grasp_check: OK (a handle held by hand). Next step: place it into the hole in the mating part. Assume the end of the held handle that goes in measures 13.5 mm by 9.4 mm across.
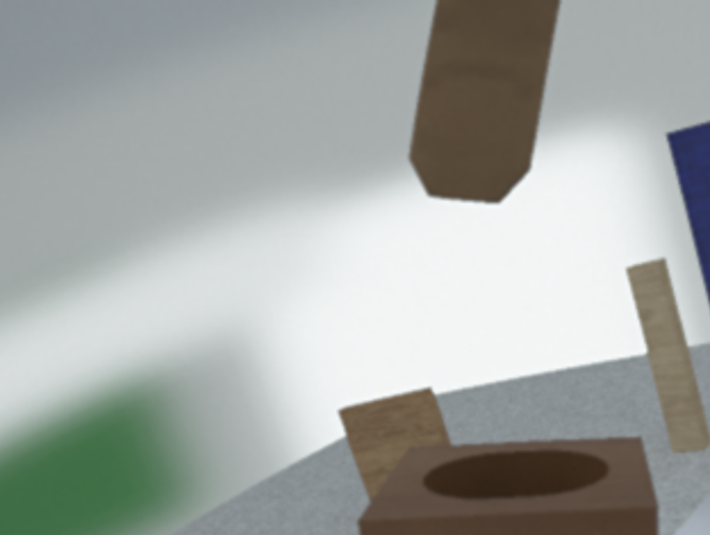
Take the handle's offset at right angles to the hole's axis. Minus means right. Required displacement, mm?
-3.9 mm

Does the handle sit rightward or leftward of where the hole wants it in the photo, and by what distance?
Leftward, 3.9 mm

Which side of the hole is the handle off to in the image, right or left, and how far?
Left, 3.9 mm

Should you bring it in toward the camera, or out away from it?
In toward the camera

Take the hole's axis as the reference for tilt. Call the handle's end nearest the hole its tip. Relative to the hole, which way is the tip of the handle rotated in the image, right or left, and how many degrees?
Left, 10 degrees

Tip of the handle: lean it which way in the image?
Right

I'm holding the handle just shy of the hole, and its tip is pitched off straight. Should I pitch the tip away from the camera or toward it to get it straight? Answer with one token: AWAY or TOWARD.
AWAY
